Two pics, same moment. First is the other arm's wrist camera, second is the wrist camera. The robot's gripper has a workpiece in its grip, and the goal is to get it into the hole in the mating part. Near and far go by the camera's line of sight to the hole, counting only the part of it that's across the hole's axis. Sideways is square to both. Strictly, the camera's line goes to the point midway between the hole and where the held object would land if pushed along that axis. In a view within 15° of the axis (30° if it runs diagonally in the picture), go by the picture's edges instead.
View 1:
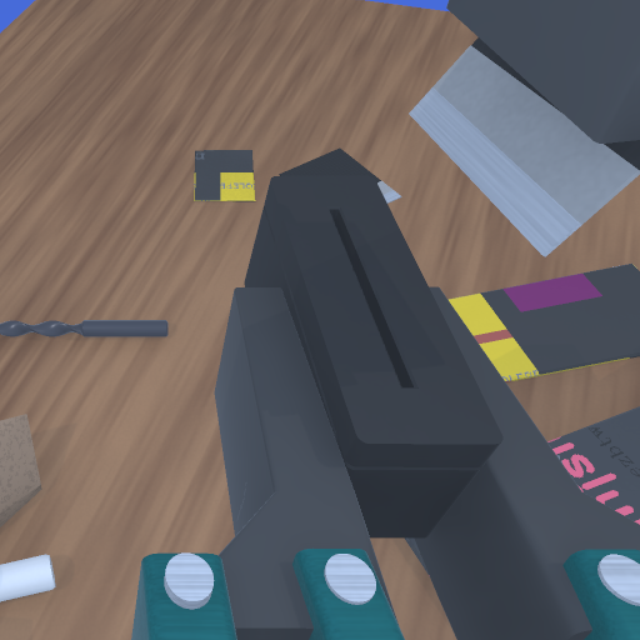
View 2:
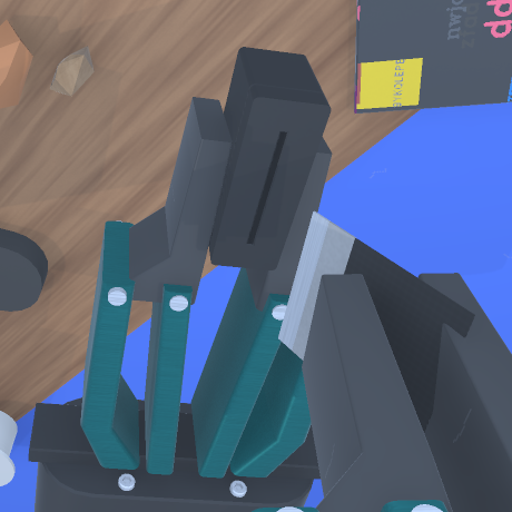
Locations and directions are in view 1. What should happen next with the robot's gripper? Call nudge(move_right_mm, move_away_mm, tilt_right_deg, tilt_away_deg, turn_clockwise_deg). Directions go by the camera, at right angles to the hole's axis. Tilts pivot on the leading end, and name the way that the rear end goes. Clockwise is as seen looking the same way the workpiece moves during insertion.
nudge(-4.5, 1.2, -19, -25, -3)

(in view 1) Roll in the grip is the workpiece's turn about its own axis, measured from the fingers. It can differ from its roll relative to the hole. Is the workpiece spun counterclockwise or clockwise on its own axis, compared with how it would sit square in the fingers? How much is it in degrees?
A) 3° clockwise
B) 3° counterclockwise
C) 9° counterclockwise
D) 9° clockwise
D
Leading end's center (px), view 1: (466, 174)
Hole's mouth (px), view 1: (367, 286)
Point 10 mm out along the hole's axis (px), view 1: (390, 232)
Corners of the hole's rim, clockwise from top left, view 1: (329, 208), (339, 208), (415, 386), (402, 386)
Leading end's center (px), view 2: (295, 277)
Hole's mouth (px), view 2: (266, 192)
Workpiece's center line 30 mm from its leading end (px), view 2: (426, 379)
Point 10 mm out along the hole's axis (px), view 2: (273, 221)
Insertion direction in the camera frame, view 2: [-0.02, -0.60, 0.80]
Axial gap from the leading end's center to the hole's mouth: 22.1 mm
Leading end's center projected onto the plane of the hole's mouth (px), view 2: (275, 206)
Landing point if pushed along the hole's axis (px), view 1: (401, 308)

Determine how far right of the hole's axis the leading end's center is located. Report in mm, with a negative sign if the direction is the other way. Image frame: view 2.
1.2

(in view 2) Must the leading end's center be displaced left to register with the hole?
Yes
